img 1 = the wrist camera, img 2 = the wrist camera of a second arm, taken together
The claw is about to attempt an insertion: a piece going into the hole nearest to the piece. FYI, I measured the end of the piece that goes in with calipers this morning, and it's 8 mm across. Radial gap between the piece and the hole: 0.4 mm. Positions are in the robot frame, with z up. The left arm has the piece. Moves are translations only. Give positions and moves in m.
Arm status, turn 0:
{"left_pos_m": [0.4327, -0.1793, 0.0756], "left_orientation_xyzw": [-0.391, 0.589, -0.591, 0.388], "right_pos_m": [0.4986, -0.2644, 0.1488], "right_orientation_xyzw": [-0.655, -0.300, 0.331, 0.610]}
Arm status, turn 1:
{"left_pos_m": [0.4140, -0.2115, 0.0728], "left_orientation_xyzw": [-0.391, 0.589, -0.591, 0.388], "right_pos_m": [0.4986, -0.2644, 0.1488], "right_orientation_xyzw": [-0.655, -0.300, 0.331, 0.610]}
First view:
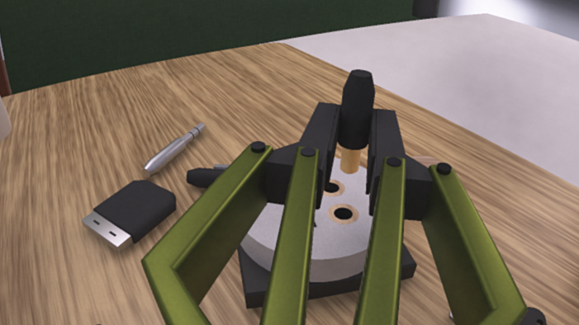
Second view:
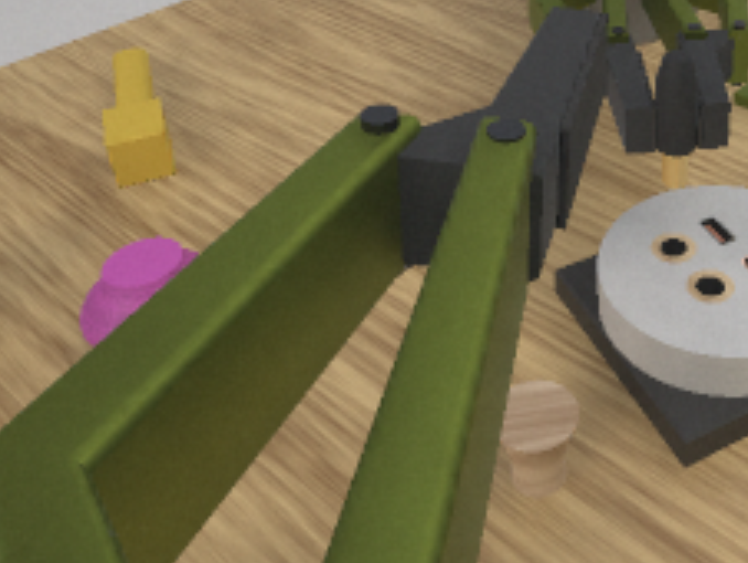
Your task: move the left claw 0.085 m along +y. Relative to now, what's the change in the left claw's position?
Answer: [0.0000, 0.0850, 0.0000]

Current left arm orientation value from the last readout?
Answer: [-0.391, 0.589, -0.591, 0.388]
